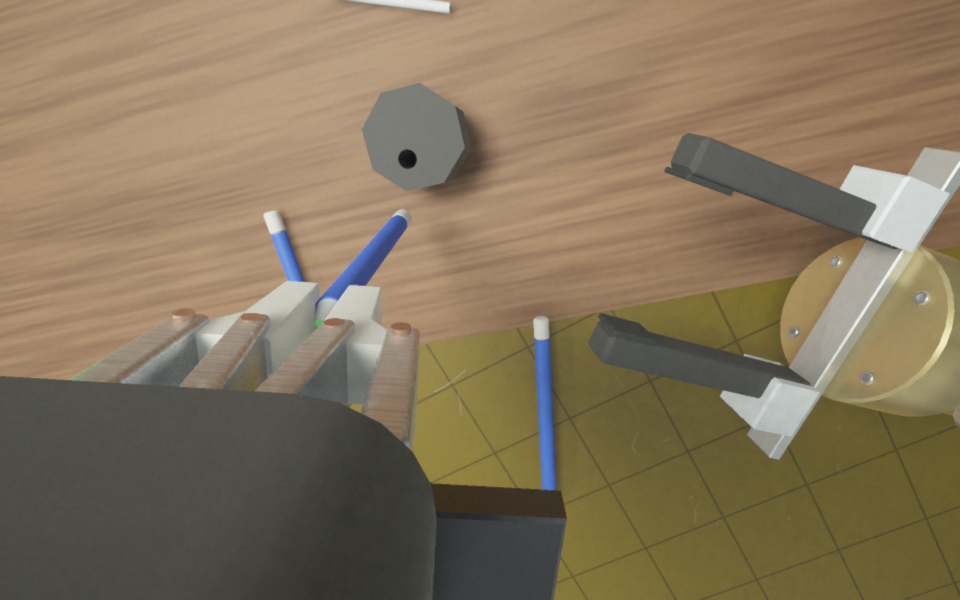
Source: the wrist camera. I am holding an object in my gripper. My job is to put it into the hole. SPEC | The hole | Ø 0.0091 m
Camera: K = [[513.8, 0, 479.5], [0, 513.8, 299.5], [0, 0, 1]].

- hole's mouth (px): [407, 159]
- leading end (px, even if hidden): [403, 217]
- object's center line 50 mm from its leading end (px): [379, 247]
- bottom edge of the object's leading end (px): [403, 224]
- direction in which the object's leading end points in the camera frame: [0.05, -0.38, 0.92]
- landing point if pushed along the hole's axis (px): [404, 217]

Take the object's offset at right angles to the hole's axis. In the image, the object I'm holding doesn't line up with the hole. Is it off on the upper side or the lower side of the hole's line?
lower

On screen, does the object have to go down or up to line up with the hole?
Up

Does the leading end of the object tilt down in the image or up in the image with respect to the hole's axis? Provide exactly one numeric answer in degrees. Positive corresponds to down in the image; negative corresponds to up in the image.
-7

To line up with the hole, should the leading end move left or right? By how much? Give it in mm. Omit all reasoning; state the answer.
right, 2.6 mm

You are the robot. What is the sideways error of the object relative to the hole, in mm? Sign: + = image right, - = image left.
-2.6 mm
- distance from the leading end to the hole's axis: 27.5 mm
